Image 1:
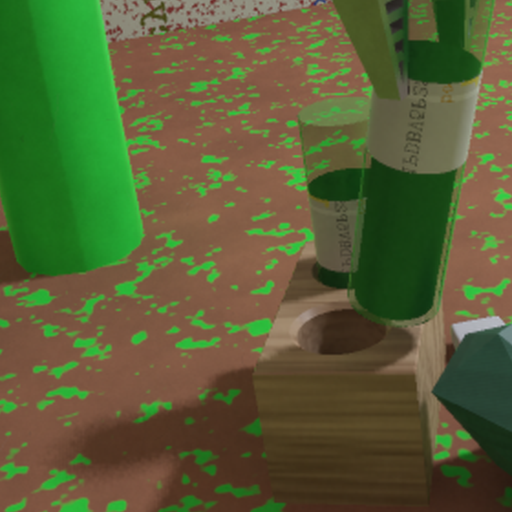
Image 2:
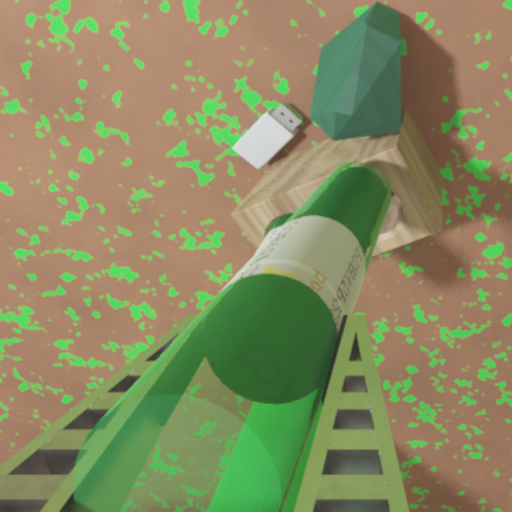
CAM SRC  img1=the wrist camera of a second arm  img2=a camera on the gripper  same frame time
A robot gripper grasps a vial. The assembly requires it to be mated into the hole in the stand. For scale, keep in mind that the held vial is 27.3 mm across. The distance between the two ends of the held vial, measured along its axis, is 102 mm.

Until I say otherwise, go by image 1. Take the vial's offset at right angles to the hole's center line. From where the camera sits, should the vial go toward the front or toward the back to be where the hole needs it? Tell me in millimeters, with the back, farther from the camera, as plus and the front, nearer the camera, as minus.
+9.1 mm
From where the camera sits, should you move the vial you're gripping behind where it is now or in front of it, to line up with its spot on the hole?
Behind
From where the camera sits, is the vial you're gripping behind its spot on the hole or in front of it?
In front
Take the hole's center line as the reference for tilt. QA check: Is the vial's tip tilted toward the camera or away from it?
The tip is tilted 8° away from the camera.
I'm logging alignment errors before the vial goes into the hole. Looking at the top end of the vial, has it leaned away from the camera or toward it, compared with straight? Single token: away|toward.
toward
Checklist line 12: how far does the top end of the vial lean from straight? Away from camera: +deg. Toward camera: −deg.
-8°
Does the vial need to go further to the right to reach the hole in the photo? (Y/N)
N
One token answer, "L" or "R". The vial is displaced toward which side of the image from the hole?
R
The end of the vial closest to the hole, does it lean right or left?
It leans left.
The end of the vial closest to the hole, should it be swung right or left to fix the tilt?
It should be swung right.
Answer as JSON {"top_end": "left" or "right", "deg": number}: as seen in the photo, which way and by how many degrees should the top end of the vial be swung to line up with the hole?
{"top_end": "left", "deg": 11}
